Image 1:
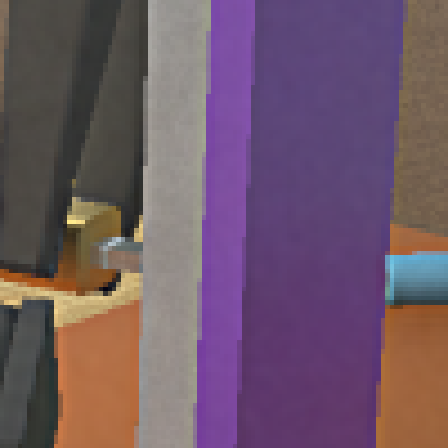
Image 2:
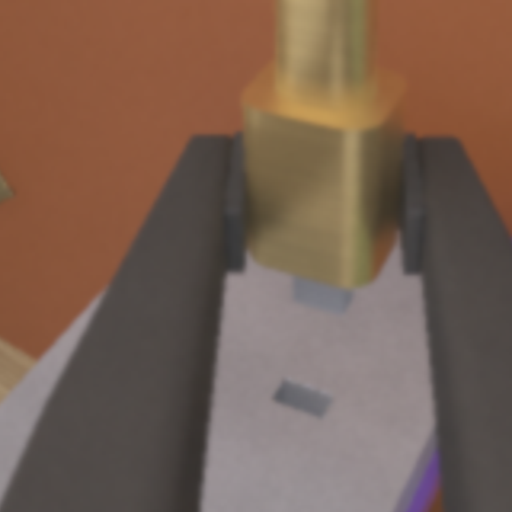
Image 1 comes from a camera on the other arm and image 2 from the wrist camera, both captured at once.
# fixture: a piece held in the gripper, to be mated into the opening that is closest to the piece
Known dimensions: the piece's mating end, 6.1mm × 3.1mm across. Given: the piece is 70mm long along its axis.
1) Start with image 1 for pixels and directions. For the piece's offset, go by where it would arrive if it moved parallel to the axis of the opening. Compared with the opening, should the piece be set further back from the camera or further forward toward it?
Further forward
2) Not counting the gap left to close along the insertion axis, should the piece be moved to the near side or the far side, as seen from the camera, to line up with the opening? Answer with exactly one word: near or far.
near
